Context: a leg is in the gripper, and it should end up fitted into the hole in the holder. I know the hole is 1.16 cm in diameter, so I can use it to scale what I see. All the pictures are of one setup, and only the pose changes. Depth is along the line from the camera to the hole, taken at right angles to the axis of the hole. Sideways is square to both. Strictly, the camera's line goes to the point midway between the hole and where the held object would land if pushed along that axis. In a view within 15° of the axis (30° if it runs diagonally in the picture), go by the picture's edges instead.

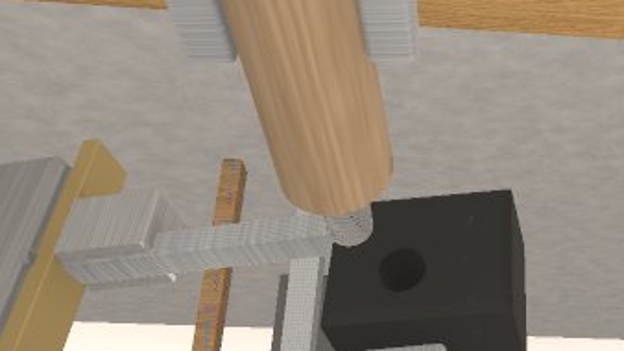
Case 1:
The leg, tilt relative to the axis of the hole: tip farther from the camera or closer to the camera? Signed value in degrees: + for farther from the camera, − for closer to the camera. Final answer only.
4

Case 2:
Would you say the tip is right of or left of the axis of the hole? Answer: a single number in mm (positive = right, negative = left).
-6

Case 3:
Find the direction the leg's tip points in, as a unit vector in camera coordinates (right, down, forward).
[0.01, 0.67, 0.74]

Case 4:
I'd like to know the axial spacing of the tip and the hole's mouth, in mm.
18 mm

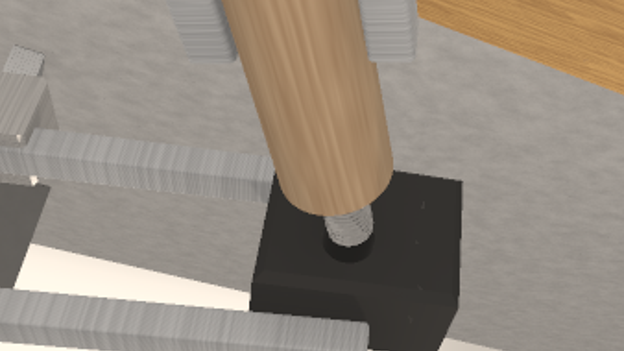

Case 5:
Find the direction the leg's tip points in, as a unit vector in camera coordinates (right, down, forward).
[0.01, 0.67, 0.74]

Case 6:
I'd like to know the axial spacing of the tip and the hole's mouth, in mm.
3 mm

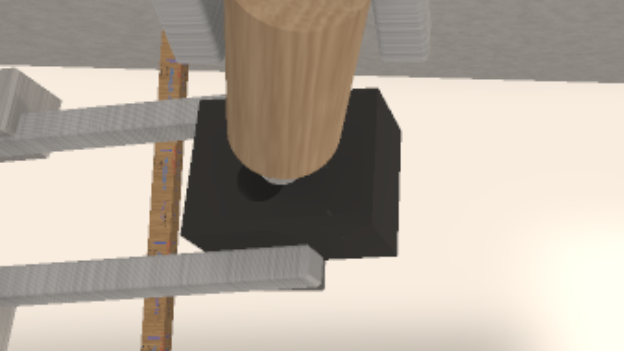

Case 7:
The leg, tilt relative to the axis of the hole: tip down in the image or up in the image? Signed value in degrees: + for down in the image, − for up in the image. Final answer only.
0

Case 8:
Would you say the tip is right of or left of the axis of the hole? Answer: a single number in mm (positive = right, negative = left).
5

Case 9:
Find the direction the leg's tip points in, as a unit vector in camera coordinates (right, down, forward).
[-0.26, 0.43, 0.87]

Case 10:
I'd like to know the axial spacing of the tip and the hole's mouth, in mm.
2 mm

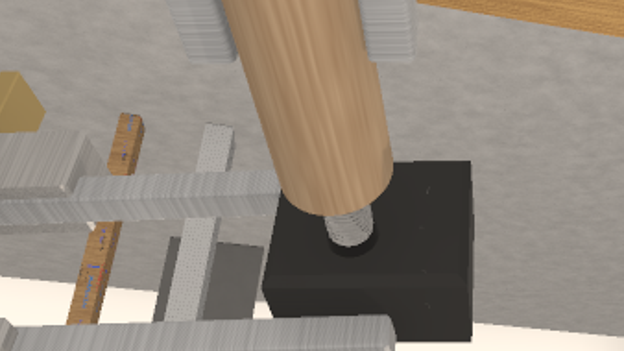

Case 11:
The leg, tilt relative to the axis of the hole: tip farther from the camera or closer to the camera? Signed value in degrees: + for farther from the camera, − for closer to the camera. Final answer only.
0

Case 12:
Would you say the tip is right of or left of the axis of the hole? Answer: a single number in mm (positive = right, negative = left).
0

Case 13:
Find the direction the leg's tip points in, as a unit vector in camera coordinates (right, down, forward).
[0.01, 0.67, 0.74]

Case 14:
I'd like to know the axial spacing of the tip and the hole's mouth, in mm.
3 mm

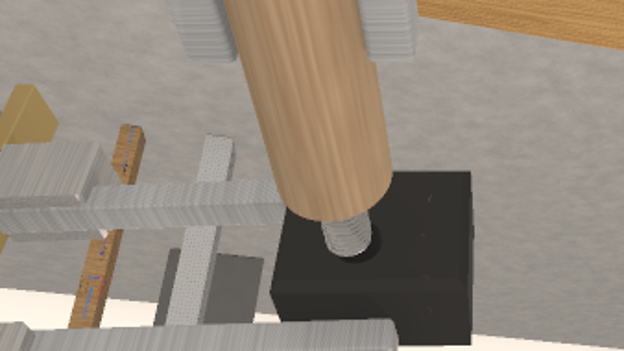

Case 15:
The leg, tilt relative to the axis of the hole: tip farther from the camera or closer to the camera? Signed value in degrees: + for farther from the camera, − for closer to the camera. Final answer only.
-2

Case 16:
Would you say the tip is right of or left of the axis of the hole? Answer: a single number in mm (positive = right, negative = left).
-2

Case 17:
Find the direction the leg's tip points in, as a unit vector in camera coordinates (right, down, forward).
[0.00, 0.70, 0.71]

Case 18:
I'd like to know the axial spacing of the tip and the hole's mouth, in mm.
10 mm

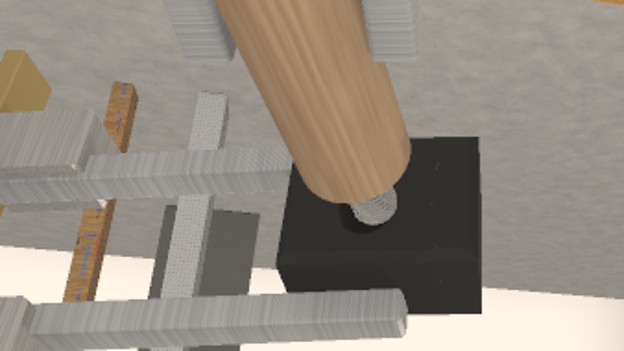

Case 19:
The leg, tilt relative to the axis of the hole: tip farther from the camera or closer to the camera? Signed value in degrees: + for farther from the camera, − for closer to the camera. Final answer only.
2

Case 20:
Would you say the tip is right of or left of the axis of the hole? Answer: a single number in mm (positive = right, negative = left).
3

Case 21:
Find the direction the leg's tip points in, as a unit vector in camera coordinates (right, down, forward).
[0.08, 0.59, 0.80]

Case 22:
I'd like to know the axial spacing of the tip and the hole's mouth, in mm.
2 mm

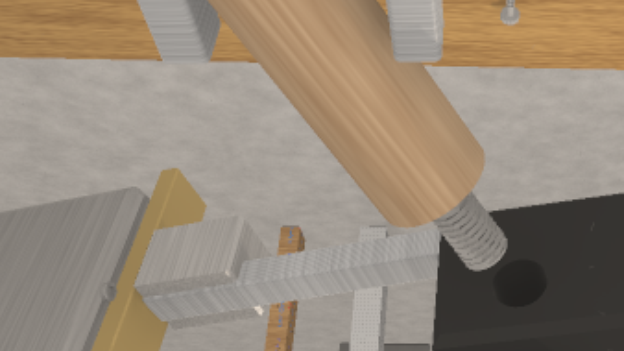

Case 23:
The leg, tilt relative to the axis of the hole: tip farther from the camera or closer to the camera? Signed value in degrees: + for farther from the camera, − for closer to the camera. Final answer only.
-12

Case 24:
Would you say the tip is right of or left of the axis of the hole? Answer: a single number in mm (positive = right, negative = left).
-4

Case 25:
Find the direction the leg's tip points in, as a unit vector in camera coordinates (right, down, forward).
[0.47, 0.72, 0.51]

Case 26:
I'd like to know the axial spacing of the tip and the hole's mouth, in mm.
8 mm

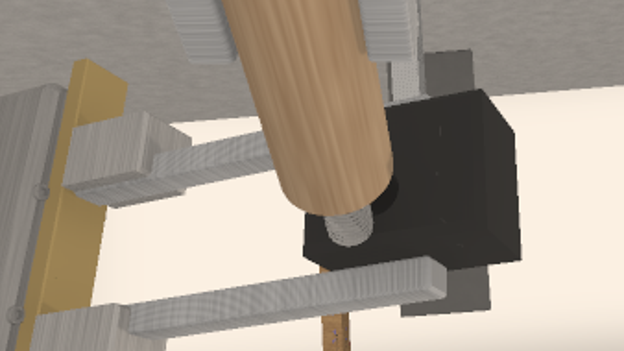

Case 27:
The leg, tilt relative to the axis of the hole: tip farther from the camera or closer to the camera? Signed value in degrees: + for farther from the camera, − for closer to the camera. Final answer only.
4

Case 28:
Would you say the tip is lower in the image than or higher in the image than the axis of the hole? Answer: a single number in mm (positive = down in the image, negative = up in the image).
9

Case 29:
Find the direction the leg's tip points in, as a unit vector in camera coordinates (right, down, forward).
[0.01, 0.67, 0.74]

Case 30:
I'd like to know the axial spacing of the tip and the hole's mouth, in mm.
3 mm
